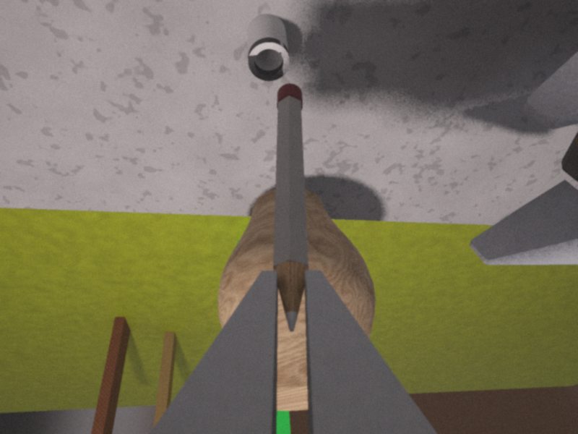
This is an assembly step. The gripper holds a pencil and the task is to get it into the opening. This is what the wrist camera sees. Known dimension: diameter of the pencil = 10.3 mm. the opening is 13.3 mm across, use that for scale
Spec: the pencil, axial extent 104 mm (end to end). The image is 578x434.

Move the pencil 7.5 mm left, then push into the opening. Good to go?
Not yet. Tilt the pencil's back end 4° right and 5° farther from the camera, pivoting on its leading end. Then make that move, and slide it straight in.
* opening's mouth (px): (269, 62)
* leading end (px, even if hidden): (289, 93)
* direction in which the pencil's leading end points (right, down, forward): [0.00, -0.74, 0.67]
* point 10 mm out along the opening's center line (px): (270, 75)
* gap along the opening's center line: 25.8 mm
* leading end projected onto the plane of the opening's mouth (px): (285, 59)
